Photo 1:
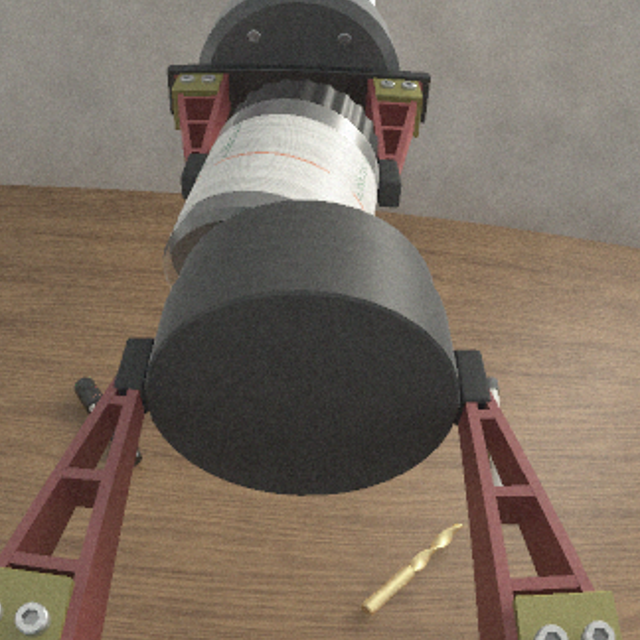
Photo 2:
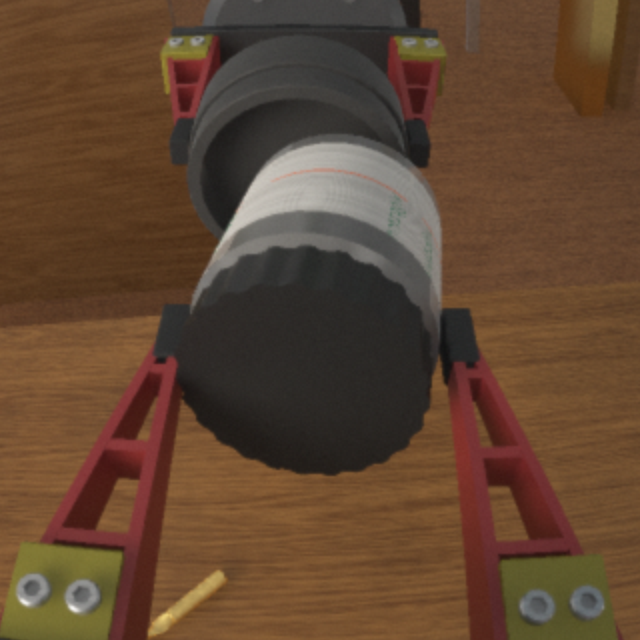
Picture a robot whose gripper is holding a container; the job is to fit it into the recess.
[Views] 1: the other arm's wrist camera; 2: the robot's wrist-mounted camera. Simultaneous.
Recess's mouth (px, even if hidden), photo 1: (305, 308)
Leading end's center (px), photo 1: (257, 290)
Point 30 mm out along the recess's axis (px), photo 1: (308, 233)
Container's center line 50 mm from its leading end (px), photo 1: (295, 169)
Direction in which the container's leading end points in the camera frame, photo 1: [-0.21, 0.78, -0.59]
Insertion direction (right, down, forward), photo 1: [-0.06, 0.70, -0.71]
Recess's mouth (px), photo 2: (297, 186)
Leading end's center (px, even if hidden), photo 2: (343, 221)
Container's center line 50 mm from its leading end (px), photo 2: (311, 344)
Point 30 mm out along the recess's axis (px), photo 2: (294, 258)
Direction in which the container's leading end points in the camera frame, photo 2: [0.21, -0.61, 0.77]
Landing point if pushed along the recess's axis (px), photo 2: (342, 198)
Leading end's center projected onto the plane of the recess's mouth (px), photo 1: (254, 318)

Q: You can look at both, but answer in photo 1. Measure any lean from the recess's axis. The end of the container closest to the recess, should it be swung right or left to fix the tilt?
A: It should be swung right.

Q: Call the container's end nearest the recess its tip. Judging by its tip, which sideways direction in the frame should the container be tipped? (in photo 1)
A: Right

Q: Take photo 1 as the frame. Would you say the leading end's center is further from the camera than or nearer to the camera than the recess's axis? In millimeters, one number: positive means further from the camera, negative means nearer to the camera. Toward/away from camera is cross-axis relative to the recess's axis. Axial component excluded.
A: +4.6

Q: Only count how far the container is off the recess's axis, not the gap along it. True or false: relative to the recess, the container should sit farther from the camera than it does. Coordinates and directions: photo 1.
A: False

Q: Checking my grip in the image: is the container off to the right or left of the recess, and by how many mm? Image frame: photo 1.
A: Left, 11.7 mm

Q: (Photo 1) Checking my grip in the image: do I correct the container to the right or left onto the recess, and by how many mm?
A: Right, 11.7 mm

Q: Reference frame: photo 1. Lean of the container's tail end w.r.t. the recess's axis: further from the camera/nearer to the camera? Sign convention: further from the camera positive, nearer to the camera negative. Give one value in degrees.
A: -8

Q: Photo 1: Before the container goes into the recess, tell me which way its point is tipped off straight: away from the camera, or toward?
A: Away

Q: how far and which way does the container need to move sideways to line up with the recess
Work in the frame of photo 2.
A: 11.9 mm left

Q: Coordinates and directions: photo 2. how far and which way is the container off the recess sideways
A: 11.9 mm right
